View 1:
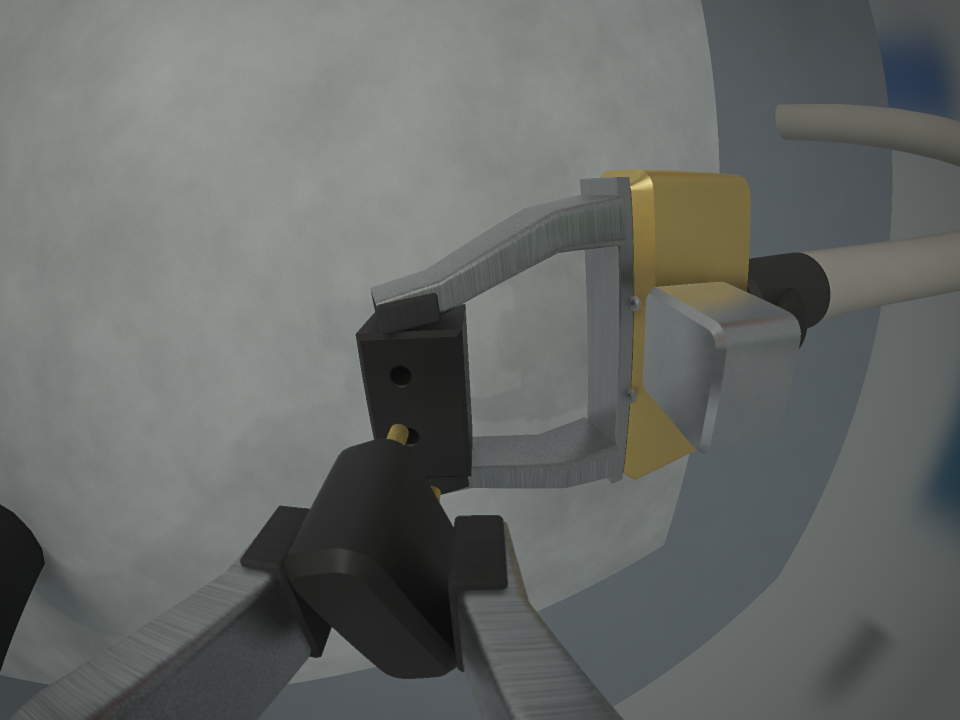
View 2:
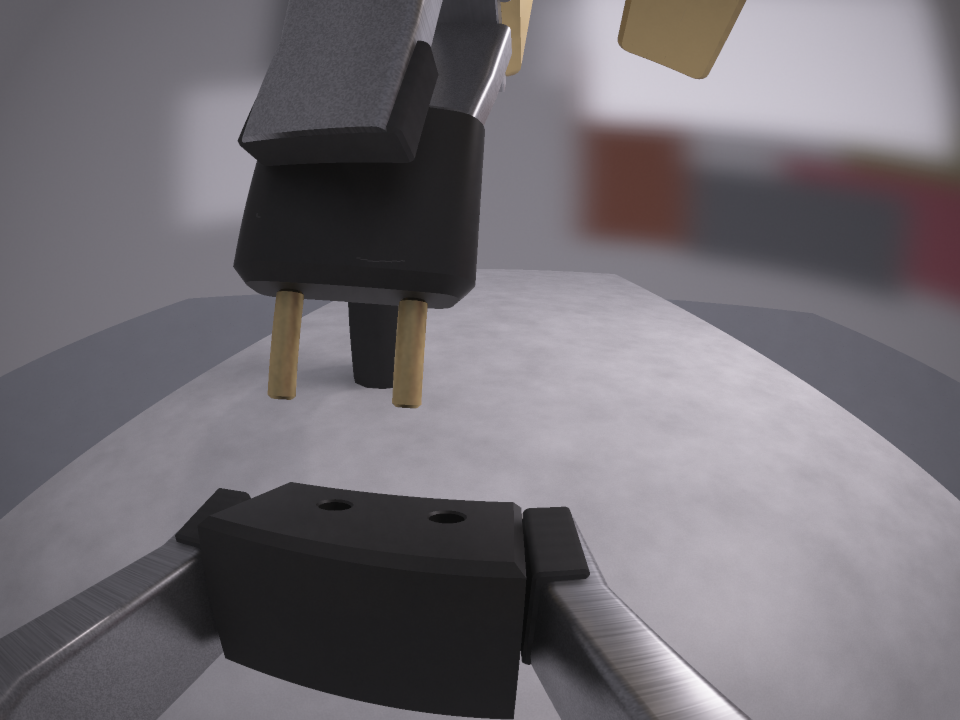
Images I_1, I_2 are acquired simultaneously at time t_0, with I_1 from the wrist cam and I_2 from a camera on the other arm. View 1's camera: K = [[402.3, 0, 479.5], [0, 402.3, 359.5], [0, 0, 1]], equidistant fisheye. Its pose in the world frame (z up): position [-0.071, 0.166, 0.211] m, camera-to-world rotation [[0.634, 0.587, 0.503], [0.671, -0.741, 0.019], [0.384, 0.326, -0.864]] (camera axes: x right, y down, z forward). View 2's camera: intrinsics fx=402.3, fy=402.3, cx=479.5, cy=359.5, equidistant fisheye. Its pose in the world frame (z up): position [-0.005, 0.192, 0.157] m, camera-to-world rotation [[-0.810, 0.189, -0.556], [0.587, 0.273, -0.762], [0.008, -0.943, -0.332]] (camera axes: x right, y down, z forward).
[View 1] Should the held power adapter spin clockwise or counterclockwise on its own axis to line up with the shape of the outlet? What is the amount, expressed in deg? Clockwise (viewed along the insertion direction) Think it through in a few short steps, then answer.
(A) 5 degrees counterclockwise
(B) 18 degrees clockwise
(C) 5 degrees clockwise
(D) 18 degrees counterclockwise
Across its tip, its midline runs from (408, 464) to (424, 460)
Matched to the outlet, that would run from (408, 462) to (425, 462)
So it's rolled about 18° counterclockwise
=> B

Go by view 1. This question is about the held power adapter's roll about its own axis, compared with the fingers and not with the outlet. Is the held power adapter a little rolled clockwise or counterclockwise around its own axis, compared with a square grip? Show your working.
Across its tip, its midline runs from (408, 464) to (424, 460)
Square in the fingers, that would run from (408, 462) to (425, 462)
So it's rolled about 19° counterclockwise
=> counterclockwise

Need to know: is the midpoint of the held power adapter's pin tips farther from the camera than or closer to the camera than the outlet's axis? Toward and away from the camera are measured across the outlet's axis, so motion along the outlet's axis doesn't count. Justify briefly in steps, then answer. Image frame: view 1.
View 1: tip at (416, 462), outlet at (404, 408)
View 2: tip at (343, 403), outlet at (388, 511)
Let g be the gap along the axis, d the offset away from view 1's camera, and s the offset to the right in view 1
s ≈ 6.7 mm
In view 1 it looks 11.7 mm out along the axis: 0.52 g + 0.85 d - 0.05 s = 11.7
In view 2 it looks 15.6 mm out along the axis: 0.95 g + 0.19 d - 0.25 s = 15.6
Solving: g = 17.5 mm, d = 3.5 mm
=> farther

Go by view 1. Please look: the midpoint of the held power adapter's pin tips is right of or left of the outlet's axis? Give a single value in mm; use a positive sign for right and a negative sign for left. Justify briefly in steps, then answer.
Tip at (416, 462), outlet at (404, 408)
Gap along the axis ≈ 17.5 mm
Pushed straight in, it lands at (425, 425)
Its miss has a component of 24.2 px right
Scale that way ≈ 3.62 px/mm
Offset = 24.2 / 3.62 = 6.7 mm
=> 6.7

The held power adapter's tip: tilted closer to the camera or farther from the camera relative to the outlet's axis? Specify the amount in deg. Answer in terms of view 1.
1 degree farther

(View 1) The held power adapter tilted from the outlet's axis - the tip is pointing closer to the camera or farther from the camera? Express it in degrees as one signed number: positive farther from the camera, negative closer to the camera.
1

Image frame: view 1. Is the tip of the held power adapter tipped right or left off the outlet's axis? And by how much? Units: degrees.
1 degree right

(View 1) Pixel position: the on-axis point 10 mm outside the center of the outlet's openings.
(398, 427)

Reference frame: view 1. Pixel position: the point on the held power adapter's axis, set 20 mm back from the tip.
(402, 518)

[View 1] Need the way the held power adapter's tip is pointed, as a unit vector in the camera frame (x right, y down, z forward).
[0.01, -0.36, 0.93]

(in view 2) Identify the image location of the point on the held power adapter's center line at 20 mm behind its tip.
(354, 270)

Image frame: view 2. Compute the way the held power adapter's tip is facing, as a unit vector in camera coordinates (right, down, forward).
[-0.06, 1.00, -0.06]

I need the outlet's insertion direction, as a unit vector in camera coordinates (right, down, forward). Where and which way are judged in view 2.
[-0.03, 1.00, -0.06]

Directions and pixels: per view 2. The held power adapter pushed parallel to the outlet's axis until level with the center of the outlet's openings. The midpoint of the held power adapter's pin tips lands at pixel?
(344, 516)

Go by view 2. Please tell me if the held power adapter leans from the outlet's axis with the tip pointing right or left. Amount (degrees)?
2 degrees left

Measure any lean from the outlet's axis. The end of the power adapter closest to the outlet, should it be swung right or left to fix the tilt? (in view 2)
It should be swung right.
